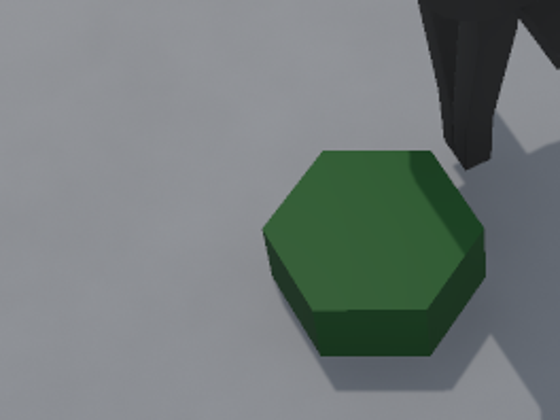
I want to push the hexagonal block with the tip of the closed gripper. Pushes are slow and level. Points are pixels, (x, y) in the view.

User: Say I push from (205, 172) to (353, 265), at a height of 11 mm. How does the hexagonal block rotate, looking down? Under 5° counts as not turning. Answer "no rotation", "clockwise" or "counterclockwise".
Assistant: counterclockwise
